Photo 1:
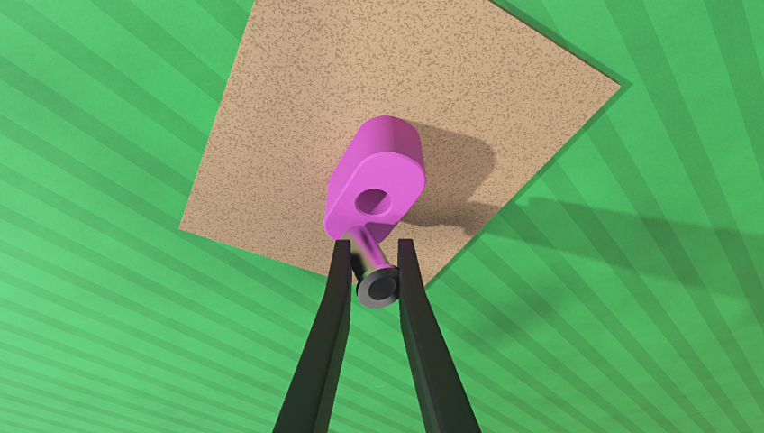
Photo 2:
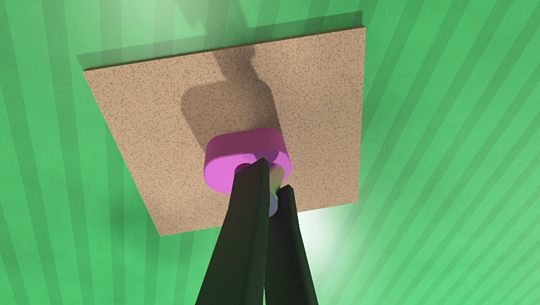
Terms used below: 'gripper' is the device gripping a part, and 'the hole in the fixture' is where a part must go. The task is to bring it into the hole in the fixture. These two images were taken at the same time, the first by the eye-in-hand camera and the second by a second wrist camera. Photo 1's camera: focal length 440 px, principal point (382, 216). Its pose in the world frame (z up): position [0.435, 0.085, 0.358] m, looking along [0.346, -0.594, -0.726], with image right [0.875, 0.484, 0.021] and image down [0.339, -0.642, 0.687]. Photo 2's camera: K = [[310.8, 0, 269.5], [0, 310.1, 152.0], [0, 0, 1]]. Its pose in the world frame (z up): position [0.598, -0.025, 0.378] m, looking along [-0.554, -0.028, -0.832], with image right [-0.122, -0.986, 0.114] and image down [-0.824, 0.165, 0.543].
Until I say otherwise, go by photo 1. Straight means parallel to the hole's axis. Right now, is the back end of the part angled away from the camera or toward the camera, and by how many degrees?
Toward the camera, 12.1 degrees
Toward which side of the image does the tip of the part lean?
Left
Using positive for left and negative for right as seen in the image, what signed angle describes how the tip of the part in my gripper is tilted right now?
17.7°
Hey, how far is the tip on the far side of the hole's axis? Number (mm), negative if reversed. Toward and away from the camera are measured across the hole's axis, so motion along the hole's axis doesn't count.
14.5
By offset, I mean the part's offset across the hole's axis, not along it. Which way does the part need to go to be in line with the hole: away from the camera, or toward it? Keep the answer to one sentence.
It needs to go toward the camera.
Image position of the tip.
(356, 239)
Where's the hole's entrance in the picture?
(374, 203)
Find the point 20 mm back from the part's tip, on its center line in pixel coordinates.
(372, 269)
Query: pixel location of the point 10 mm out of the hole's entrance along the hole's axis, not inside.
(374, 221)
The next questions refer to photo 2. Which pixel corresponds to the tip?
(273, 173)
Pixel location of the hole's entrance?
(245, 172)
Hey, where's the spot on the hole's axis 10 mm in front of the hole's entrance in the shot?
(246, 183)
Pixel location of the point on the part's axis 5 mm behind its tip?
(271, 177)
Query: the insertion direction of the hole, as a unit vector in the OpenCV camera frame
[-0.11, -0.54, 0.83]
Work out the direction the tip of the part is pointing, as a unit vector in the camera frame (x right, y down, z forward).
[0.23, -0.41, 0.88]
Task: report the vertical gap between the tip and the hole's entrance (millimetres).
5.4
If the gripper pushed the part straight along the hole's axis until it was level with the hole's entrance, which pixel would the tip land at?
(272, 167)
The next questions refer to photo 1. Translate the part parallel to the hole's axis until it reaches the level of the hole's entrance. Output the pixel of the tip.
(356, 229)
